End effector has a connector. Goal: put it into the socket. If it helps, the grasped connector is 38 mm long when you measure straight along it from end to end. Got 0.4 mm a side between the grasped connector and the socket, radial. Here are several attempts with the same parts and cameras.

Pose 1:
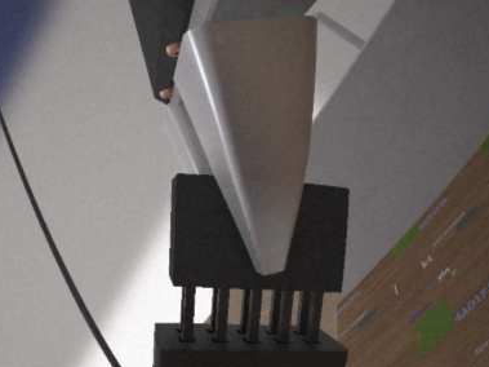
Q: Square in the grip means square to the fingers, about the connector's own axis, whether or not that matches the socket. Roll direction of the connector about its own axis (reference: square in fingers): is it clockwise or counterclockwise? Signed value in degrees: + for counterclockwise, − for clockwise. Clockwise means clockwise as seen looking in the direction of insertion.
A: 0
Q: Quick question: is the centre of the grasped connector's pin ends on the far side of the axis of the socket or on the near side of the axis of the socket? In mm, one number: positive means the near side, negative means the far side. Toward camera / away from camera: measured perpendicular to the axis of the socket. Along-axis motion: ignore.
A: 0
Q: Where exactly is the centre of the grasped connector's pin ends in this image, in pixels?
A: (248, 335)
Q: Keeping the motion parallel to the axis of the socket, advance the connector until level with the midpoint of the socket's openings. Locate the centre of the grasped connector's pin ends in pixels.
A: (248, 336)

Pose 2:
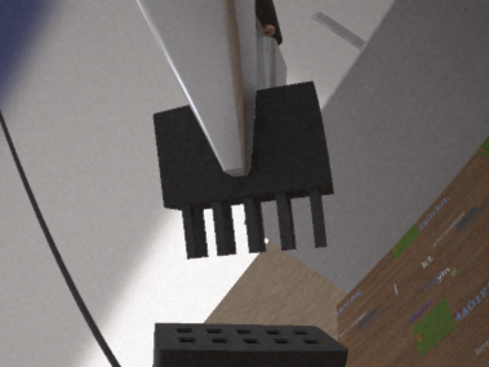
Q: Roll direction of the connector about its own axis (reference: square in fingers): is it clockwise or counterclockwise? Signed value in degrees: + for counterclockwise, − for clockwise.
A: 0
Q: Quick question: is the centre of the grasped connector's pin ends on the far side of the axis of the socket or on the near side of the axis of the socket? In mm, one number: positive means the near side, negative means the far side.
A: -2
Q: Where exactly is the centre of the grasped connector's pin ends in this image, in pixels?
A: (257, 252)
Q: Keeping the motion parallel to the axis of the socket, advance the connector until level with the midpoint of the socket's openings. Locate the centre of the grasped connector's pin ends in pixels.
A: (251, 334)

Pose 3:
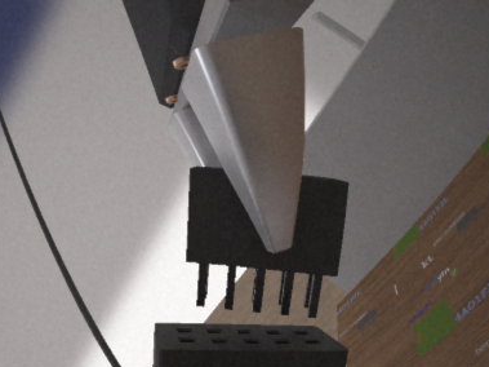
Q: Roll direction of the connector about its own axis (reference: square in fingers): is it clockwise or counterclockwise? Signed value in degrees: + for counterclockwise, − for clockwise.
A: -12
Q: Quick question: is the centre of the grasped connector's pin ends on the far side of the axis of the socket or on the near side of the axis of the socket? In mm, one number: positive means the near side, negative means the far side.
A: -17
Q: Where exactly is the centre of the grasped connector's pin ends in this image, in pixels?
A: (256, 306)
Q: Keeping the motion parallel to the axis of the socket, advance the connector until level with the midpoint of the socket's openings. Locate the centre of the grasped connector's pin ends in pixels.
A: (254, 320)

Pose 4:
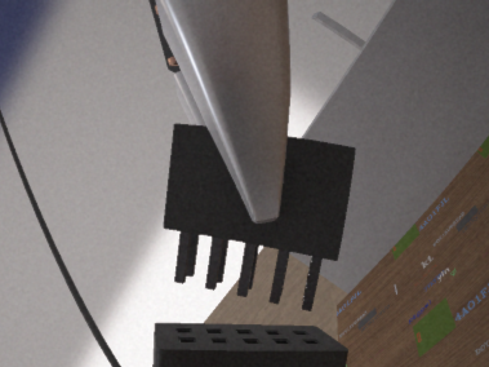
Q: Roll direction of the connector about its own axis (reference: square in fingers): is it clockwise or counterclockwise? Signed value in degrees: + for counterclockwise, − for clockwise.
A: -14
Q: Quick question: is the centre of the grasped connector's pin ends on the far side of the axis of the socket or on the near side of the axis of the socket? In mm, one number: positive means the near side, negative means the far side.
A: -1
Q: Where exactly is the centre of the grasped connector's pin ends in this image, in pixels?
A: (244, 291)
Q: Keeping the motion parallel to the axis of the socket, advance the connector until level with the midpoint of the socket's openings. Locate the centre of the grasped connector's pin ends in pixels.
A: (241, 334)

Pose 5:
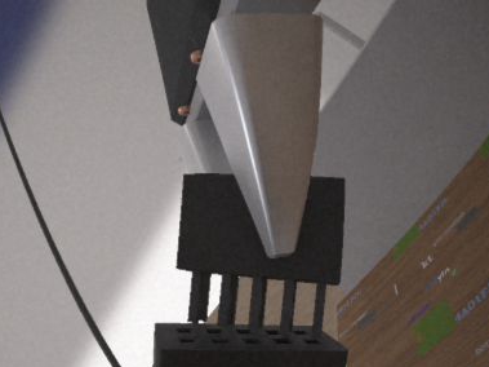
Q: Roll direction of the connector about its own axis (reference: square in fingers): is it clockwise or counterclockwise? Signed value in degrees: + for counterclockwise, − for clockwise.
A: -25
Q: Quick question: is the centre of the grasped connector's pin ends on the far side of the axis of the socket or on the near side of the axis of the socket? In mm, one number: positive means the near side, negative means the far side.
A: -3
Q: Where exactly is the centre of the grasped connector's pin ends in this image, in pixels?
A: (255, 328)
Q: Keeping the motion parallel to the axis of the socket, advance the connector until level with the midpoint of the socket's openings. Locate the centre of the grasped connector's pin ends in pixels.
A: (255, 333)

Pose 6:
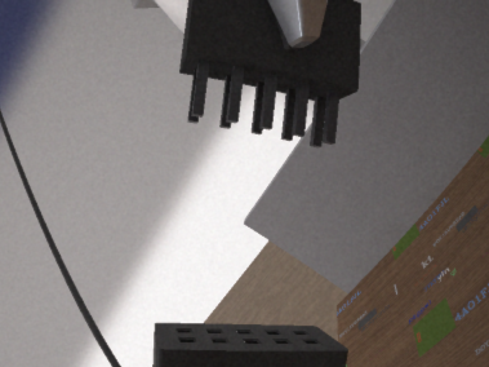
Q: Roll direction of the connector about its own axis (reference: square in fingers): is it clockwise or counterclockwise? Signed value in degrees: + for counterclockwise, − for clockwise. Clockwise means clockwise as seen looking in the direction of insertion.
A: -16
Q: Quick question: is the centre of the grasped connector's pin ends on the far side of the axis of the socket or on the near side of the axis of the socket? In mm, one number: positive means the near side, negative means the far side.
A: 2
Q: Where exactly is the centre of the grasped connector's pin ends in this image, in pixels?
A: (261, 131)
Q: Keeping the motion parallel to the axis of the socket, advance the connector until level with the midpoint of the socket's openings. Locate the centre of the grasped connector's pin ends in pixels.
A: (249, 338)

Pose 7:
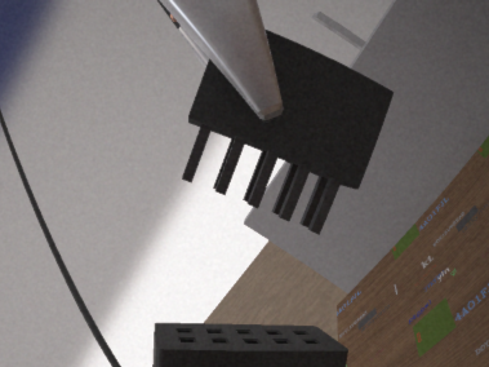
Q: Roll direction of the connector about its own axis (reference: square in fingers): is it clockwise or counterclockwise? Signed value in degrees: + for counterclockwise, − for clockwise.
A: 18
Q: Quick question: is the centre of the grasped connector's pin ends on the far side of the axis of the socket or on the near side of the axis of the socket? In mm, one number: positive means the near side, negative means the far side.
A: 2
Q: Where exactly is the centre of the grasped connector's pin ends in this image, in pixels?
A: (249, 204)
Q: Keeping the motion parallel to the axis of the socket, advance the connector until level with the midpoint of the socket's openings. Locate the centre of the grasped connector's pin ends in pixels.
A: (240, 338)

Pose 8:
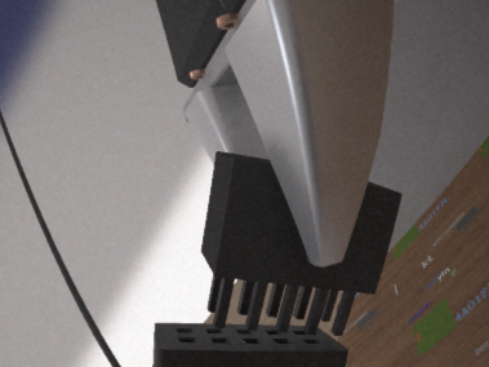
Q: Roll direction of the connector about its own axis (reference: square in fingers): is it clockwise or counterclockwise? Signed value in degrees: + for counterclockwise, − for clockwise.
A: 2
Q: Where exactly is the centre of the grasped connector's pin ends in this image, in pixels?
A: (276, 322)
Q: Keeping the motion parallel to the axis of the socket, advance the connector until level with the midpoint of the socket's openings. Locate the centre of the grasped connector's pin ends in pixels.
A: (274, 338)
